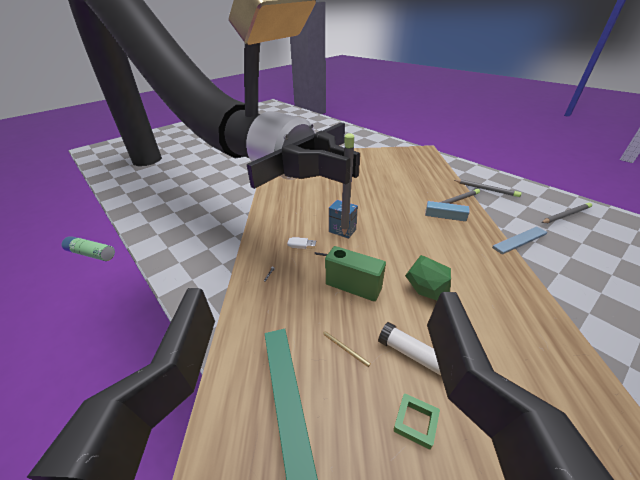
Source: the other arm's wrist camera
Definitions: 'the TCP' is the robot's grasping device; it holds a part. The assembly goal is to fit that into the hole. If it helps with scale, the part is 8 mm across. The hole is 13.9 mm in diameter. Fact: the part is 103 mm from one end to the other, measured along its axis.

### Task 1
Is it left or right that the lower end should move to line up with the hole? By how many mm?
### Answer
3.9 mm left
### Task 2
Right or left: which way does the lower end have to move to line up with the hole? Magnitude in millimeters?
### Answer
3.9 mm left
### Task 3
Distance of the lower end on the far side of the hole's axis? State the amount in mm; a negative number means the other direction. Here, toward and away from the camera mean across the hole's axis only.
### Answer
-8.6
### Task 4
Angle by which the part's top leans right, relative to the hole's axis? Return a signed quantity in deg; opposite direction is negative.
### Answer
0.8
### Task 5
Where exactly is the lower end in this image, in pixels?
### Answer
x=344, y=235
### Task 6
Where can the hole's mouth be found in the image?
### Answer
x=339, y=253
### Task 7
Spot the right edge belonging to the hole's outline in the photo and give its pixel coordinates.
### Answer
x=346, y=254
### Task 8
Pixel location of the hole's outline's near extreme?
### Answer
x=339, y=258
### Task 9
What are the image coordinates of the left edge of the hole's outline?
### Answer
x=333, y=253
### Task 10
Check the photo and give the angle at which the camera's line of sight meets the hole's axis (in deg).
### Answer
48.6
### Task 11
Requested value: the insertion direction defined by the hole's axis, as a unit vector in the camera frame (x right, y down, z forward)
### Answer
[0.04, 0.78, 0.63]
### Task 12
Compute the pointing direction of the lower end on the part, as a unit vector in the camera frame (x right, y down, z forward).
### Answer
[0.02, 0.79, 0.62]
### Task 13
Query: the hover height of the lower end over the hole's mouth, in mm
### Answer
32.2
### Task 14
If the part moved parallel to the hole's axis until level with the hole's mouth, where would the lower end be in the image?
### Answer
x=343, y=259
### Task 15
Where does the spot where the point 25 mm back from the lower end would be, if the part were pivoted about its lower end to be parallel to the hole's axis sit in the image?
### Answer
x=345, y=215
